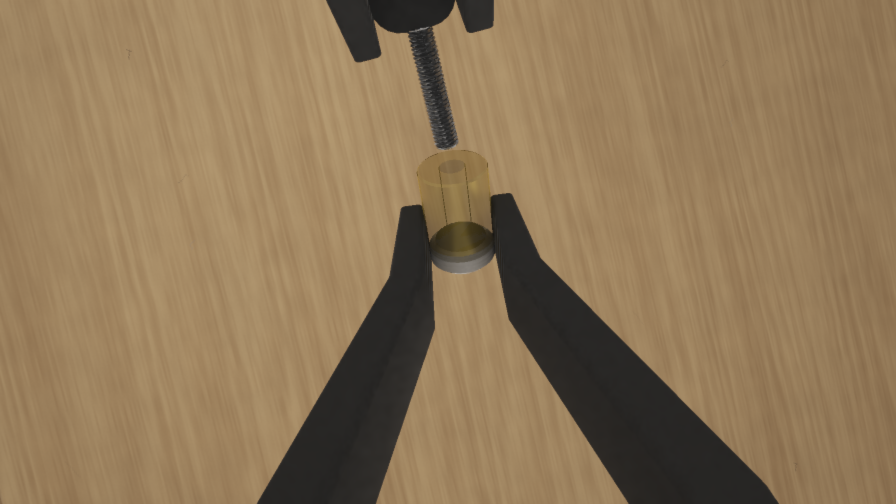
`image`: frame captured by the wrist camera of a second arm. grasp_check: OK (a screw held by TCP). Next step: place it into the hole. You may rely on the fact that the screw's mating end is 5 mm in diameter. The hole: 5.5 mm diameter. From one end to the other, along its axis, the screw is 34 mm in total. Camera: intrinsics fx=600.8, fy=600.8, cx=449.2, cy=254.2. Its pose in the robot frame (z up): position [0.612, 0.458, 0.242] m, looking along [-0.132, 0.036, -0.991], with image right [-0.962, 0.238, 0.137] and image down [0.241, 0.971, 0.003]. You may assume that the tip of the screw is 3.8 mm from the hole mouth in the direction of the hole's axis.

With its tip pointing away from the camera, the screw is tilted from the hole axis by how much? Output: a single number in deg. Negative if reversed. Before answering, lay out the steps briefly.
Tip at (447, 144)
20 mm back along its center line: (423, 46)
If it were straight, that would be at (434, 46)
The difference has a component of 2.2 px away from the camera
At about 1.84 px/mm, that's 2.2 / 1.84 = 1.2 mm
Its tail end leans asin(1.2 / 20) = 3° that way, so its tip points toward the camera
Final answer: -3

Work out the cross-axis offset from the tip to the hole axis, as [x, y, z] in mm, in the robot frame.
[0.1, 1.4, 1.9]

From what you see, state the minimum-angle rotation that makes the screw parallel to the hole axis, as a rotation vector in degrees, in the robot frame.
[-4, -3, -4]

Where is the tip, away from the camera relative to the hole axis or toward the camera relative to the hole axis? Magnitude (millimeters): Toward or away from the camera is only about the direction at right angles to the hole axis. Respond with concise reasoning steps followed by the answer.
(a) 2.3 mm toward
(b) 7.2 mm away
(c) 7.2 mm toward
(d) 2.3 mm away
Tip at (447, 144), hole at (451, 166)
Gap along the axis ≈ 3.8 mm
Pushed straight in, it lands at (449, 161)
Its miss has a component of 5.5 px away from the camera
Scale that way ≈ 2.4 px/mm
Offset = 5.5 / 2.4 = 2.3 mm
Final answer: d

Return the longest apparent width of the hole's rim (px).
27 px

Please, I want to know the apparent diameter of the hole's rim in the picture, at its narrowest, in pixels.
13 px

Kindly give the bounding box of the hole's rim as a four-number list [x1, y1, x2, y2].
[438, 159, 465, 173]

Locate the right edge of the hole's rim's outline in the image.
(465, 164)

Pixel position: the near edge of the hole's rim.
(452, 173)

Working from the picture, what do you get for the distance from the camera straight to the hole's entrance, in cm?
12.4 cm

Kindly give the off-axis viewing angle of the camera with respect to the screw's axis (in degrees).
66 deg

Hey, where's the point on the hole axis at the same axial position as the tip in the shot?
(449, 149)
